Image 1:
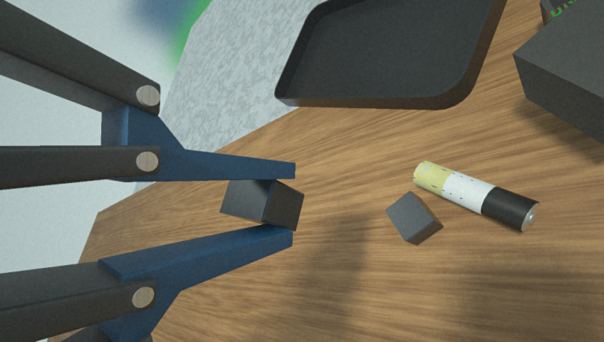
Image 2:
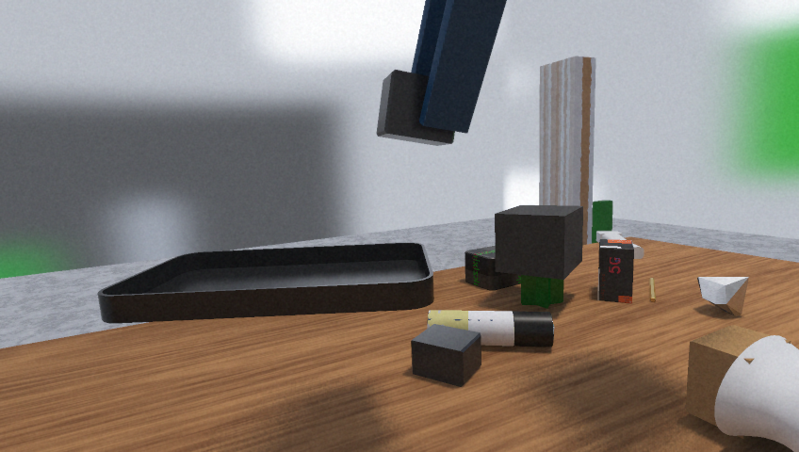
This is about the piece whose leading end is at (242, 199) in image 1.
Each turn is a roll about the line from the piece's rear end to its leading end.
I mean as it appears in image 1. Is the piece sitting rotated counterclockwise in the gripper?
No
